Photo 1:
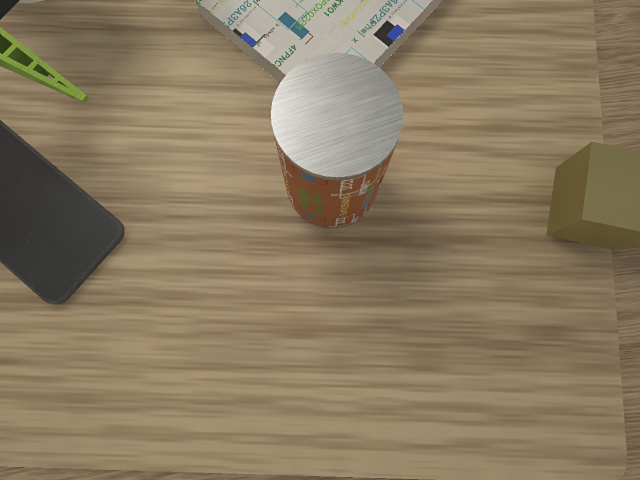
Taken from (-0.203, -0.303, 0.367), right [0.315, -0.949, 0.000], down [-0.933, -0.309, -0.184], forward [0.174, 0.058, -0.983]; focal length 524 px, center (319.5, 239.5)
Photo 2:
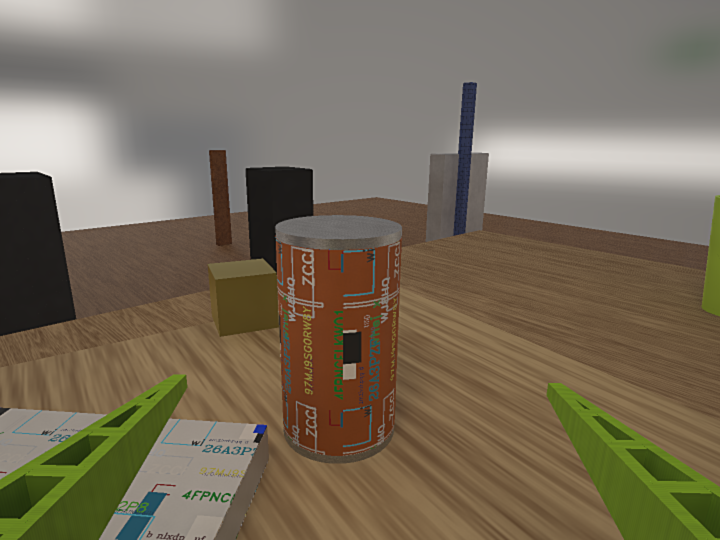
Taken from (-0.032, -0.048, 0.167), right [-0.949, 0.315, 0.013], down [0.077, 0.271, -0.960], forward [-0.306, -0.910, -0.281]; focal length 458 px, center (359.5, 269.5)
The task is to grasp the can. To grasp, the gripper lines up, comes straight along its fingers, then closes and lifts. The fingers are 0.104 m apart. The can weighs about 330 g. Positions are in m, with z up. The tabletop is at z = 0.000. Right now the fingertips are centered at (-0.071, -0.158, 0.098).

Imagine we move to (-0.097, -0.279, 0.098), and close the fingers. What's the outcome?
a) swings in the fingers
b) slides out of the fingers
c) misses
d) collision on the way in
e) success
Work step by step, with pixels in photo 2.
Open fingertips: (243, 265) and (433, 269)
Their height above the table: 0.098 m
Way in: clear.
The fingers overlap it by 0.036 m from their tips.
Width at the pads: 0.065 m
Once gripped, the pads press on it head-on.
Weight: about 330 g
Center of mass: (339, 332)
The pads can hold that.
Answer: e
